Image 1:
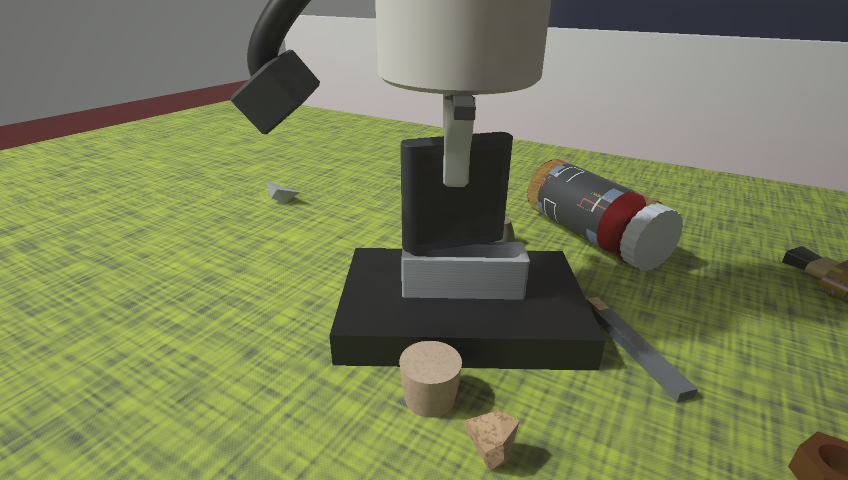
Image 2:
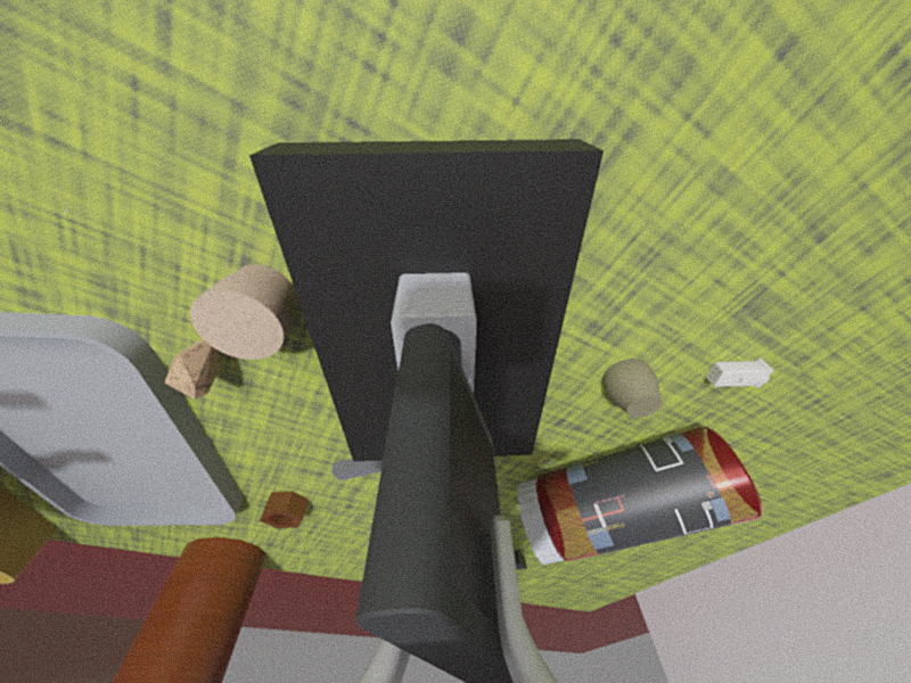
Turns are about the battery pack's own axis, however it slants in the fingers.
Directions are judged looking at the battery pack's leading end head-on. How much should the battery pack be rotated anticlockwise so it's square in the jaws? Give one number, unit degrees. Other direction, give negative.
17
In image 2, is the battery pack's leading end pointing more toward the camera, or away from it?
Away
